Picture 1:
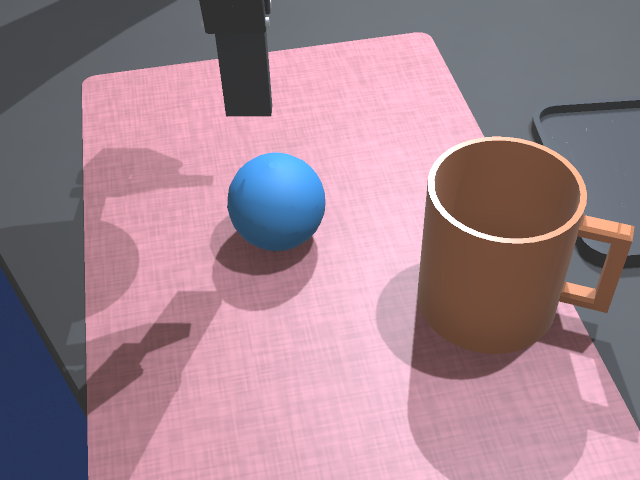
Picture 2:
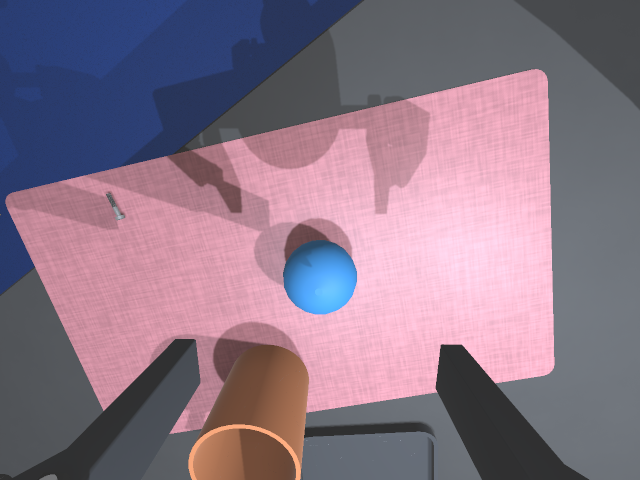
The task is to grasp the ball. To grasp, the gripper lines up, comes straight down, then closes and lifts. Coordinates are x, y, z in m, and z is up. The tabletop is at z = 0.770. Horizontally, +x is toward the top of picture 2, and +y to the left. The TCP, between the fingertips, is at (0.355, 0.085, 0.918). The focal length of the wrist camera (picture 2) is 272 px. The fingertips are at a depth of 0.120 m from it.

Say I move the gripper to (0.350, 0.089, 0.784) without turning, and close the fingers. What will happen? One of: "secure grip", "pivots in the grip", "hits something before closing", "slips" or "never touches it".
secure grip

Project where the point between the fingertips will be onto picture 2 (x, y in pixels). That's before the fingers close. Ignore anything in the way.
(318, 271)

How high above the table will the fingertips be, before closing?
0.014 m

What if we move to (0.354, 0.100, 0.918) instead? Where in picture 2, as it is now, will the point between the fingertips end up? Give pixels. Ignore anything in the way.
(283, 366)

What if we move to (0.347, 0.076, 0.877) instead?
(335, 329)

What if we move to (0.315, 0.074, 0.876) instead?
(337, 375)

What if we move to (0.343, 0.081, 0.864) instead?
(326, 324)

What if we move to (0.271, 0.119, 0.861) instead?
(273, 410)
